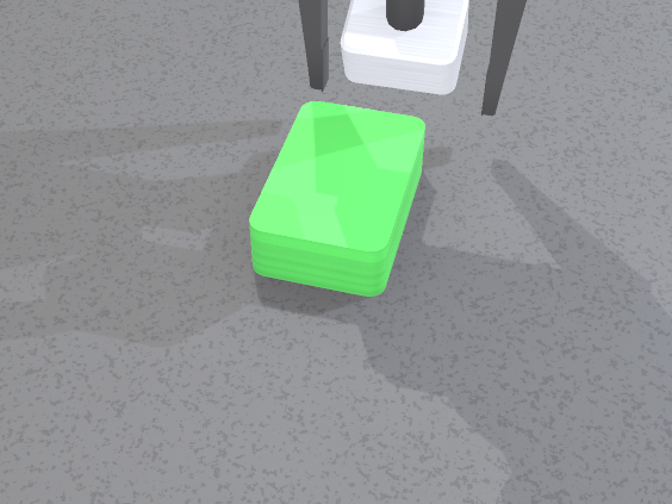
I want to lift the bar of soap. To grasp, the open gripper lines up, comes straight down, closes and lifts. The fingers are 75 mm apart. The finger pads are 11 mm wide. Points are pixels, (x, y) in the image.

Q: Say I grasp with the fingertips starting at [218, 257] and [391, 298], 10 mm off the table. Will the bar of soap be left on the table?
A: Yes.
